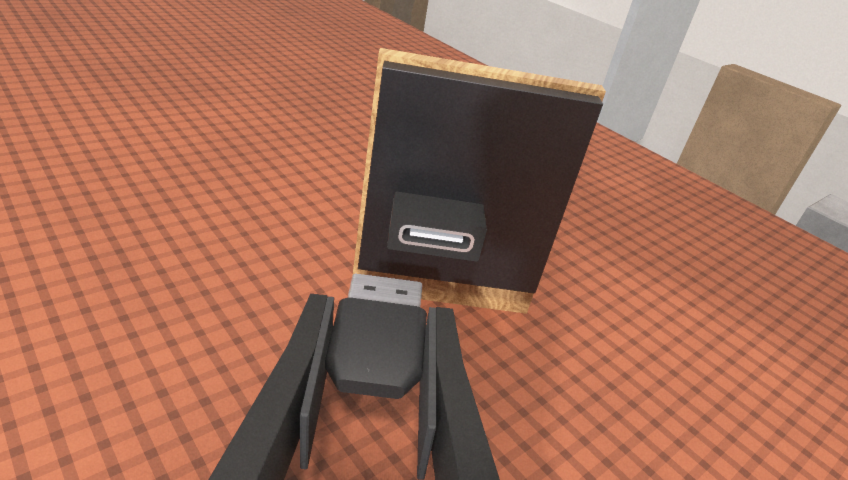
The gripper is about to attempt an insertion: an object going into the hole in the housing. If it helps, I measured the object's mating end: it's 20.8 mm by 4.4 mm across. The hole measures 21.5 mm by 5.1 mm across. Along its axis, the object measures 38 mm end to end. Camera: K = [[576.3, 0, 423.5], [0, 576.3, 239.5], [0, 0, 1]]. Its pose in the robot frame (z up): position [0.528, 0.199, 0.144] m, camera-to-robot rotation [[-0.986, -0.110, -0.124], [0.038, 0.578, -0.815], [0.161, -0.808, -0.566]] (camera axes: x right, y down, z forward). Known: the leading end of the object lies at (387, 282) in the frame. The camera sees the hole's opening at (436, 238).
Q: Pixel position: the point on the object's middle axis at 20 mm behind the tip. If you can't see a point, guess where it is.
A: (379, 334)
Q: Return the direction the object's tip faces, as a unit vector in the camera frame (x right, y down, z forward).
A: [0.06, -0.63, 0.77]
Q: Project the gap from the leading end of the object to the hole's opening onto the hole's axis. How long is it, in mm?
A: 15.6 mm
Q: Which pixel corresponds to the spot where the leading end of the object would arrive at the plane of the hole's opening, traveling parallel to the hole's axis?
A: (390, 251)
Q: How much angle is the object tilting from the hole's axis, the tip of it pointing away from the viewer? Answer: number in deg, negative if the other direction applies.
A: -4.7
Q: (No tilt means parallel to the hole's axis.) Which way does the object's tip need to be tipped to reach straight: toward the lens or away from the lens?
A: Away from the lens, by 4.7°.
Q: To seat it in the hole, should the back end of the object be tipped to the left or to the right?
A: right
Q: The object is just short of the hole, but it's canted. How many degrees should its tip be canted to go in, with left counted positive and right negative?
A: +2.3°
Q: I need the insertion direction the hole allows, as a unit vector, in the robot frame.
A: [-0.05, -1.00, 0.00]
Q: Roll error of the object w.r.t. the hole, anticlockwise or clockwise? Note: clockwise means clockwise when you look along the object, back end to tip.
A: Anticlockwise
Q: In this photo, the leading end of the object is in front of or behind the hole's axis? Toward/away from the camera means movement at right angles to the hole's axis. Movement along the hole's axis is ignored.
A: Behind
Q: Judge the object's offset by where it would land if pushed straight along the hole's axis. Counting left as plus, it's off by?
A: 14.2 mm
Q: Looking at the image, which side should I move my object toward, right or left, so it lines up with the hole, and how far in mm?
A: Right, 14.2 mm
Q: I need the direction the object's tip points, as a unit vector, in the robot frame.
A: [-0.09, -0.99, 0.09]
